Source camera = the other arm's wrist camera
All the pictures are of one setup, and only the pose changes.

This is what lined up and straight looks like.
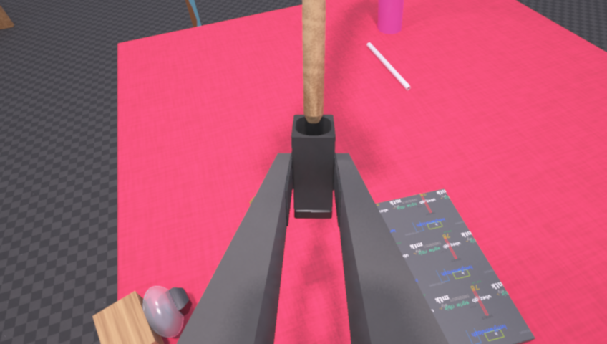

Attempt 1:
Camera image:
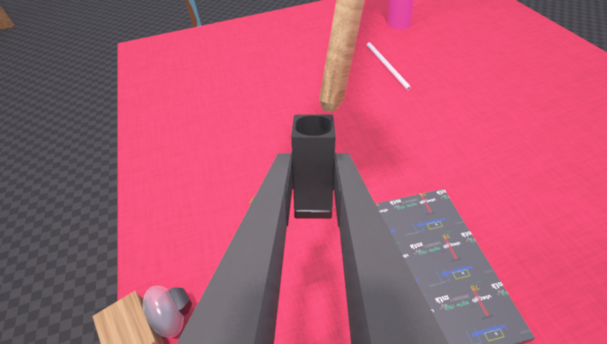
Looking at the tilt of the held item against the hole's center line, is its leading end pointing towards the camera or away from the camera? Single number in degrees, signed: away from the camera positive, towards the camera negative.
-7
